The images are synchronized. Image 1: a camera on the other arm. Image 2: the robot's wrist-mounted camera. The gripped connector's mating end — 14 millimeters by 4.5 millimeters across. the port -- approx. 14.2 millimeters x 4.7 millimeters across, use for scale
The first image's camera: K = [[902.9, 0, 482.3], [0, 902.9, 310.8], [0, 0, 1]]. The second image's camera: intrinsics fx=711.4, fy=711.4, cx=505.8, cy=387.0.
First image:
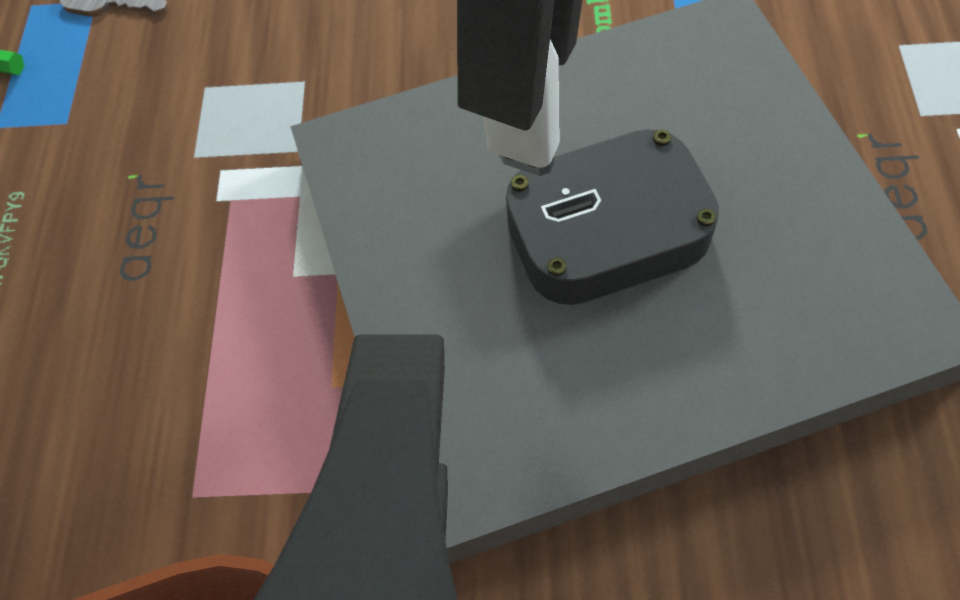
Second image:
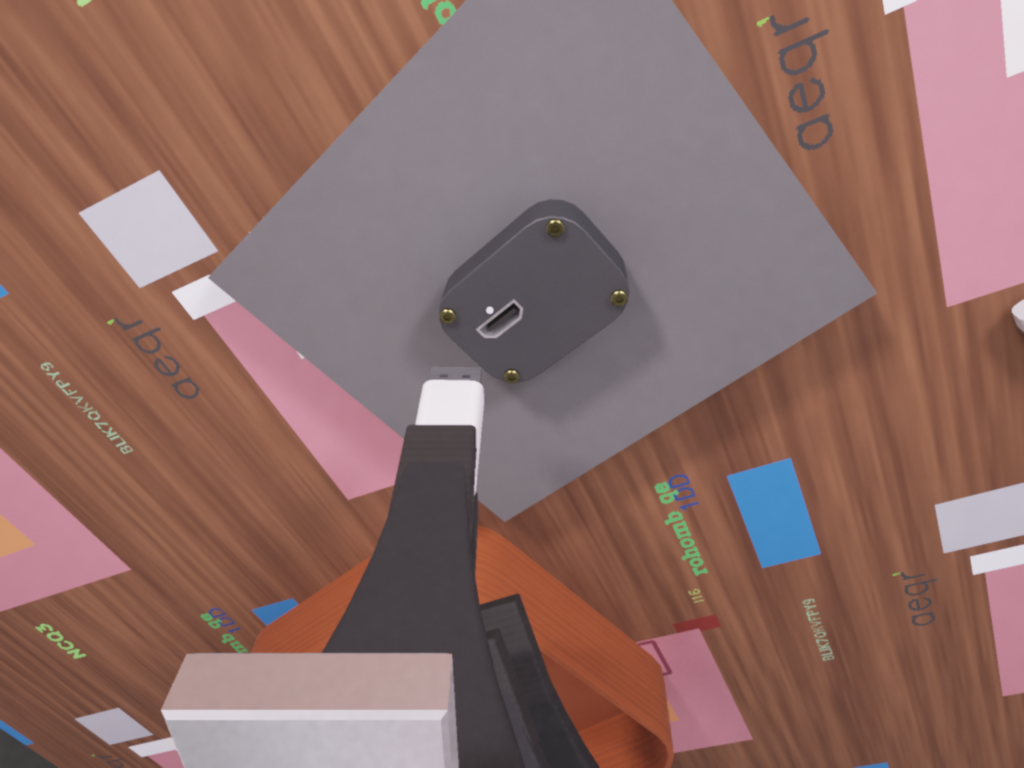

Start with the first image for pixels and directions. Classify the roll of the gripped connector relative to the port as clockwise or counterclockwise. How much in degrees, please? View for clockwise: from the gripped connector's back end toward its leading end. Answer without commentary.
43 degrees clockwise
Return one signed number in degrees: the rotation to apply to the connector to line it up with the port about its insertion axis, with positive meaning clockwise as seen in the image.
-43
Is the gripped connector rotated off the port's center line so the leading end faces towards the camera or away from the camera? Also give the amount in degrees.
6 degrees away
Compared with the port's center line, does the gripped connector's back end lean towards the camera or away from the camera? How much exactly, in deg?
6 degrees towards
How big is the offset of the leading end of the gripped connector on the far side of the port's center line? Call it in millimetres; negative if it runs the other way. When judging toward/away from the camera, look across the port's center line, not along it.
-0.8
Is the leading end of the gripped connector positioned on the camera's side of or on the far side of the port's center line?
Camera's side
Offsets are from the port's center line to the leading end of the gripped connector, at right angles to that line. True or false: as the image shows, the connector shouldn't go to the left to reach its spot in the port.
True
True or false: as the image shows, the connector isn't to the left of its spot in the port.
False
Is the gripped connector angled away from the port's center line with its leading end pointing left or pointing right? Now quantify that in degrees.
1 degree right
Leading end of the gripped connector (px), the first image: [524, 163]
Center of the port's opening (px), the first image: [572, 206]
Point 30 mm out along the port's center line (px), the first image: [575, 136]
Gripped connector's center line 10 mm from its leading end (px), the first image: [523, 141]
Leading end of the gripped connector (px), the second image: [456, 372]
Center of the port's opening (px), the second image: [501, 321]
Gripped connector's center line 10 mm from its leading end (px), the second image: [453, 396]
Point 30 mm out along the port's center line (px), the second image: [493, 376]
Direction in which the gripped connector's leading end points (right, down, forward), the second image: [0.04, -0.65, 0.76]
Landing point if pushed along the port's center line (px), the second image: [465, 335]
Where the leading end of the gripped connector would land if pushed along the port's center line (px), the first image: [526, 209]
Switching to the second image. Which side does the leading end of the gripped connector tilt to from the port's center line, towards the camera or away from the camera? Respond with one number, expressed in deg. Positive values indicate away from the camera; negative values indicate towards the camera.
-6
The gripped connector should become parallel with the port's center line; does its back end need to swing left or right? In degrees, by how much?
2 degrees left
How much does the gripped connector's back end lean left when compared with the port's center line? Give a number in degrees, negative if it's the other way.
-2
